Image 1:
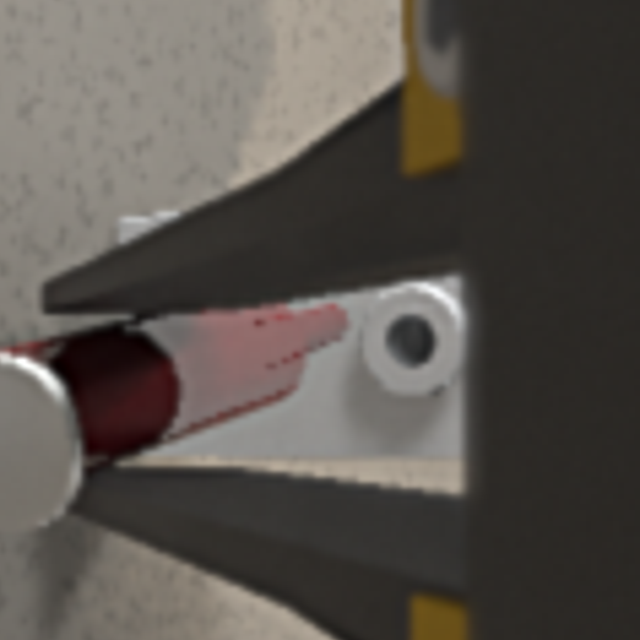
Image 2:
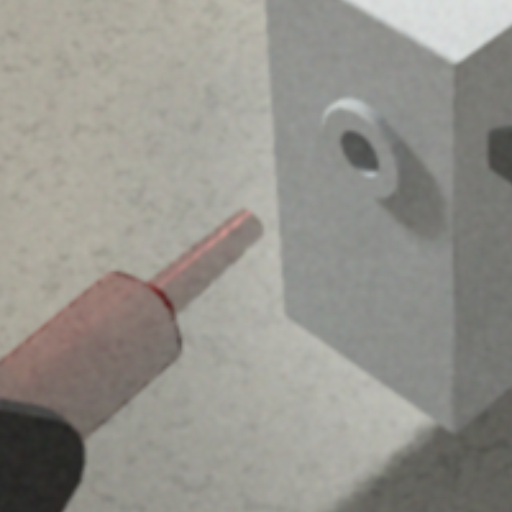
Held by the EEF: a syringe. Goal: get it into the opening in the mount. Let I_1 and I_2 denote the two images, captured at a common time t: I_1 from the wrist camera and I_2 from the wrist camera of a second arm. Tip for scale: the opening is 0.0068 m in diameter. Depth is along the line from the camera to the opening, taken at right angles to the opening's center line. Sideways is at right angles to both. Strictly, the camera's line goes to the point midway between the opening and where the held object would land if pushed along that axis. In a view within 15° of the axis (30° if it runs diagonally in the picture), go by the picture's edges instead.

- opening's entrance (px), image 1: (410, 341)
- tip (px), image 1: (332, 322)
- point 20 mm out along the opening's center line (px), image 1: (340, 349)
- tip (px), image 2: (250, 223)
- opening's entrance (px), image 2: (359, 153)
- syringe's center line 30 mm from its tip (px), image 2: (79, 368)
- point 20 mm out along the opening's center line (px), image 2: (244, 235)
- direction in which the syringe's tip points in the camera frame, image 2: [0.58, -0.49, 0.65]
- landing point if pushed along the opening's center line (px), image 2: (343, 157)
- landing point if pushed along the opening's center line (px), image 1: (390, 317)
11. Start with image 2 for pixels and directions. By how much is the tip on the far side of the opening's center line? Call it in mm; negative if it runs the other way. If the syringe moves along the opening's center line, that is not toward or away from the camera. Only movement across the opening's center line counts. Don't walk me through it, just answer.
4
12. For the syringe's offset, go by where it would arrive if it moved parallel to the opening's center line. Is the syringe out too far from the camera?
Yes
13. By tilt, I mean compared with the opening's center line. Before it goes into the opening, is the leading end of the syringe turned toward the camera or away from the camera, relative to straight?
away
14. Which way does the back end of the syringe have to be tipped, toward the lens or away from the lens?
Away from the lens
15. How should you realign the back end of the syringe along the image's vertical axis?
Tilt it up
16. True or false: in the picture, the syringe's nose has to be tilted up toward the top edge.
False
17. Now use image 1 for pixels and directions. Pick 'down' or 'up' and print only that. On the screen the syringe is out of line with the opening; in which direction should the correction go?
down
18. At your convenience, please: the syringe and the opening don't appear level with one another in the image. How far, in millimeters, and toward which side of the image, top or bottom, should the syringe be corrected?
Toward the bottom, 3 mm
